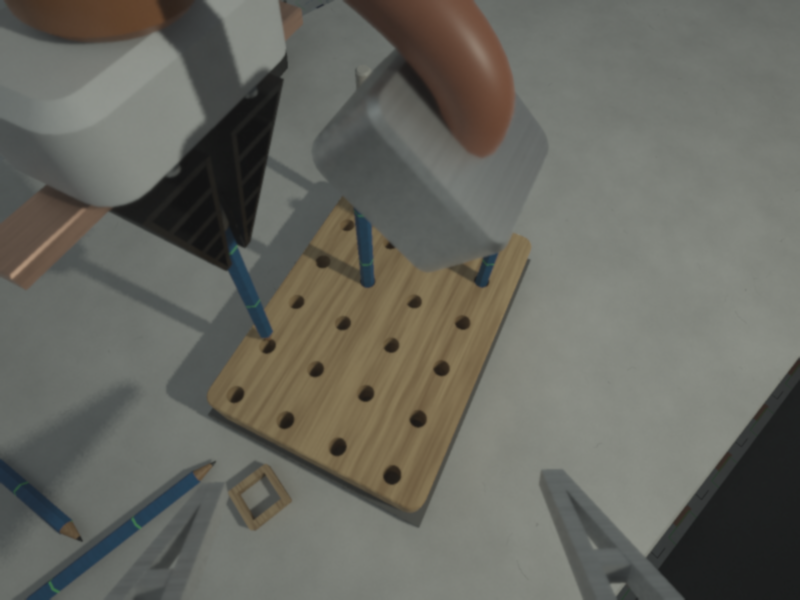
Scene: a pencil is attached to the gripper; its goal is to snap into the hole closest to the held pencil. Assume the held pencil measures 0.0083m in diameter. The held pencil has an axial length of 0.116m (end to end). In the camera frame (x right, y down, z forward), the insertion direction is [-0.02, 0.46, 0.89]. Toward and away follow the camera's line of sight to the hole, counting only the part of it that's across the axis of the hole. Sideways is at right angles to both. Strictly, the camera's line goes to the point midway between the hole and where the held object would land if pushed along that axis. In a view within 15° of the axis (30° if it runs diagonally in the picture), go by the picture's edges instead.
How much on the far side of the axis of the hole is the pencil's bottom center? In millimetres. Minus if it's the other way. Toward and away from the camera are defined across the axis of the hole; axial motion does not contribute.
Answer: 1.3

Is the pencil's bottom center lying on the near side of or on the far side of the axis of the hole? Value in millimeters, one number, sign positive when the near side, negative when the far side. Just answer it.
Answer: -1.3

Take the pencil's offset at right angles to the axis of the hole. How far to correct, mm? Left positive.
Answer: 2.4 mm

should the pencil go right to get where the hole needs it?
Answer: no
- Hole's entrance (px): (267, 345)
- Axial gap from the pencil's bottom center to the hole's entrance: 1.5 mm
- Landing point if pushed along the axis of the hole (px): (270, 342)
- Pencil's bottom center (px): (269, 341)

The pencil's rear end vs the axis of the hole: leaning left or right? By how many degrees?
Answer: Right, 2.3 degrees
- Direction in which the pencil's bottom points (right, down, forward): [-0.06, 0.48, 0.87]
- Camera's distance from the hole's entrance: 28.0 cm
